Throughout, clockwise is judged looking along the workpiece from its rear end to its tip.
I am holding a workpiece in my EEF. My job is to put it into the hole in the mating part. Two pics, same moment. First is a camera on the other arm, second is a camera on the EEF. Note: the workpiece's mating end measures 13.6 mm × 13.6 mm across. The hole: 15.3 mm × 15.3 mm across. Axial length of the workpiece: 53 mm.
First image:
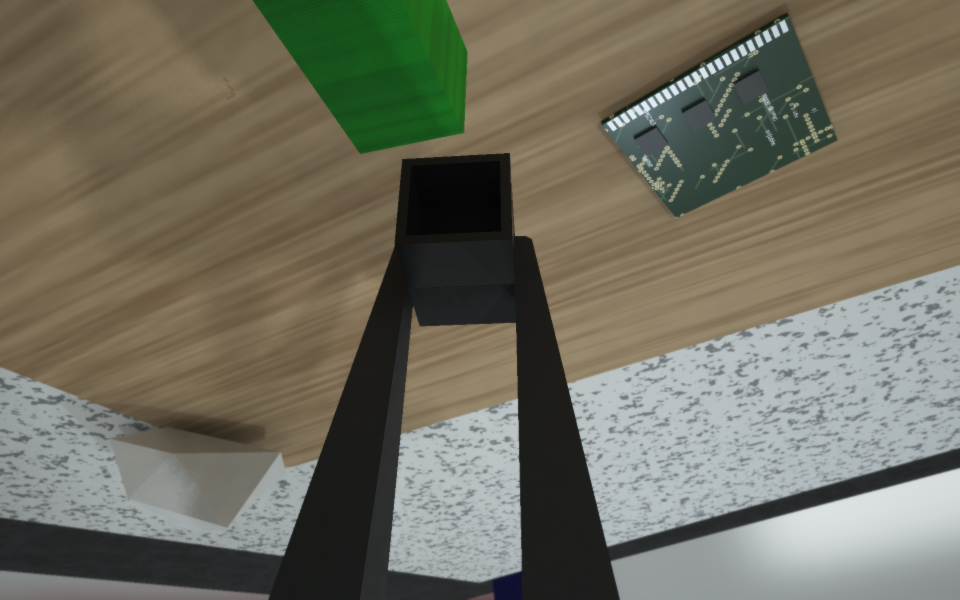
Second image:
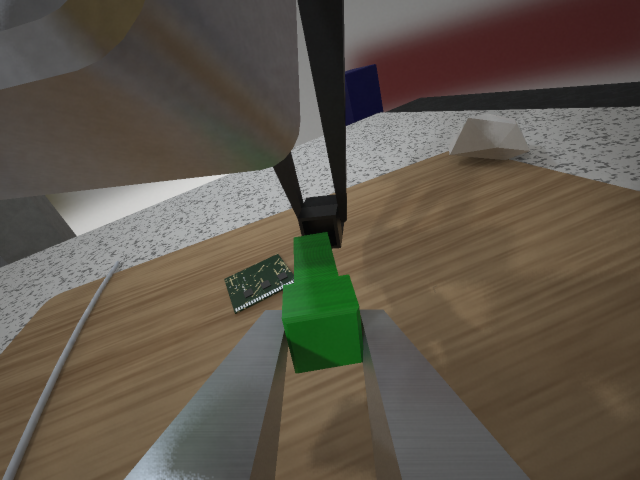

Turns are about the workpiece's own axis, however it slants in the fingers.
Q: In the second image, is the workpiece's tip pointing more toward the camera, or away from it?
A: away

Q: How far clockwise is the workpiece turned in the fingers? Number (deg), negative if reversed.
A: -7

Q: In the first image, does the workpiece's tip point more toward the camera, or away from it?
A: away
